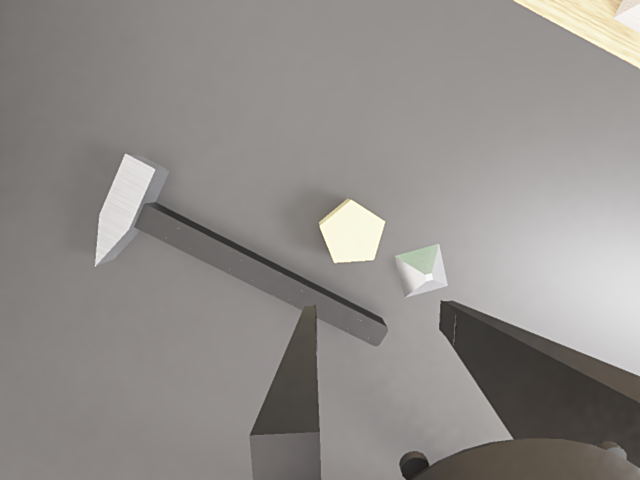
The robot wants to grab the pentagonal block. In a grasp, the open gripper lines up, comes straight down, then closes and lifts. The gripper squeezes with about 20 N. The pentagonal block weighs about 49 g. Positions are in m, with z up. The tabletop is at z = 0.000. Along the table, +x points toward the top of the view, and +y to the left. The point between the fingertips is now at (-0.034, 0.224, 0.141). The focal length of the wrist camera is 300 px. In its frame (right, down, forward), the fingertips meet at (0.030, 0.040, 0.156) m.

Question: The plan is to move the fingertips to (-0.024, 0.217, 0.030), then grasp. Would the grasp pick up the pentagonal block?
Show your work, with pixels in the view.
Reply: Open fingertips: (322, 251) and (395, 249)
Their height above the table: 0.030 m
Way in: clear.
Between the pads: nothing. They close 0.005 m short of it.
Answer: No

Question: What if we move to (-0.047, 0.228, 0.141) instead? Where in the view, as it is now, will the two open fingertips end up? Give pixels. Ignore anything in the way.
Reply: (309, 343) and (430, 338)

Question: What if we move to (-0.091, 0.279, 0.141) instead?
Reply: (217, 418) and (334, 413)

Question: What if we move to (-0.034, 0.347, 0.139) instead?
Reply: (75, 321) and (202, 316)

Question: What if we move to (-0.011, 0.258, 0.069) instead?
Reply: (268, 247) and (355, 244)
